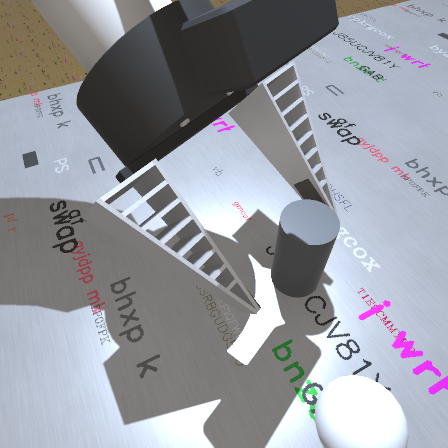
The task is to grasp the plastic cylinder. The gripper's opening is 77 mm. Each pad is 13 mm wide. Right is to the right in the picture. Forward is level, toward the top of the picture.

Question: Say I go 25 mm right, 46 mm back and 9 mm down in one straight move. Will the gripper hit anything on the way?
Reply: Yes.
